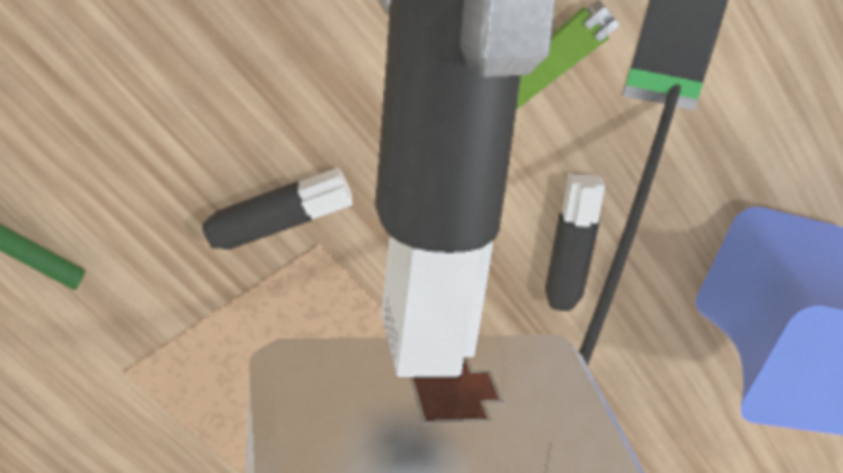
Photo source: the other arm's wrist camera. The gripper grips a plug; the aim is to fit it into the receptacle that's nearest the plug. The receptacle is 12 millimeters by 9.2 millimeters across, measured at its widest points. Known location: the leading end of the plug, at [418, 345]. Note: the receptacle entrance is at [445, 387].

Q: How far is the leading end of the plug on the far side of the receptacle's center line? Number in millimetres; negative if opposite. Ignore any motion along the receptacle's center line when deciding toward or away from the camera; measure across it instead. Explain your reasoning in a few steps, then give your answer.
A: Tip at [418, 345], receptacle at [445, 387]
Gap along the axis ≈ 6.9 mm
Pushed straight in, it lands at [411, 396]
Its miss has a component of 14.1 px closer to the camera
Scale that way ≈ 5.23 px/mm
Offset = 14.1 / 5.23 = 2.7 mm
So: -2.7
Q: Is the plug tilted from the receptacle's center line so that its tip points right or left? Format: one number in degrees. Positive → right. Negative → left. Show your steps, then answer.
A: Tip at [418, 345]
30 mm back along its center line: [451, 75]
If it were straight, that would be at [450, 75]
The difference has a component of 0.7 px right
At about 10.65 px/mm, that's 0.7 / 10.65 = 0.1 mm
Its rear end leans asin(0.1 / 30) = 0° that way
So: 0
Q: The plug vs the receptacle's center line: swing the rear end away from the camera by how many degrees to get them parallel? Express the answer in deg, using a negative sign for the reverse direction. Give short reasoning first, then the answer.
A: Tip at [418, 345]
30 mm back along its center line: [451, 75]
If it were straight, that would be at [450, 75]
The difference has a component of 0.6 px closer to the camera
At about 3.09 px/mm, that's 0.6 / 3.09 = 0.2 mm
Its rear end leans asin(0.2 / 30) = 0° that way
So: 0
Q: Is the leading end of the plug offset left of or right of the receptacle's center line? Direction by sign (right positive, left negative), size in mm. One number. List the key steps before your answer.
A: Tip at [418, 345], receptacle at [445, 387]
Gap along the axis ≈ 6.9 mm
Pushed straight in, it lands at [411, 396]
Its miss has a component of 32.4 px left
Scale that way ≈ 8.89 px/mm
Offset = 32.4 / 8.89 = 3.6 mm
So: -3.6
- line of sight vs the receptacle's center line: 55°
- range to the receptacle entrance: 10.8 cm
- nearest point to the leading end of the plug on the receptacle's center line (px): [454, 336]
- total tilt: 0°
